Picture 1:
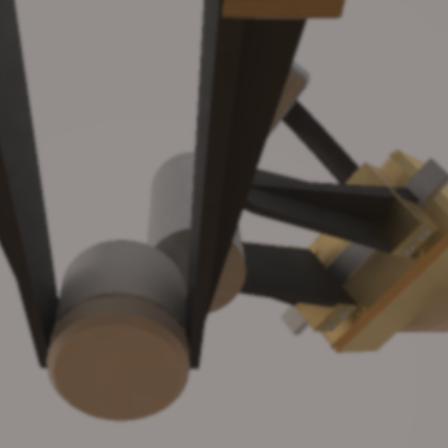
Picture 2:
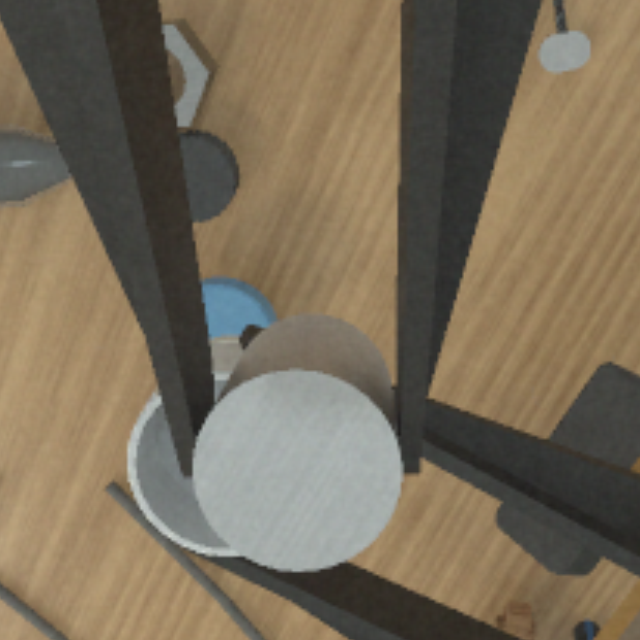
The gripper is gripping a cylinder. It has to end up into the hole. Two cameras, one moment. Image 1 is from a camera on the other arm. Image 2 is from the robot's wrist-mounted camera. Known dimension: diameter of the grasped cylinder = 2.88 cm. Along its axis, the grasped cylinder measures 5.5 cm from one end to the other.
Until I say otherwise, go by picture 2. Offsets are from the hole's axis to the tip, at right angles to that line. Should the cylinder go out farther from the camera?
Yes
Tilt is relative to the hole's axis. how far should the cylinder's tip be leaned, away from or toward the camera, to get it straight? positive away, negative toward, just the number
-2°
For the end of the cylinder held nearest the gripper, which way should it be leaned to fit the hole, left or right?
right
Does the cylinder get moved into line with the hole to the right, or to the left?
left
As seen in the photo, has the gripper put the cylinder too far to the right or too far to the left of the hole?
It has put it too far to the right.
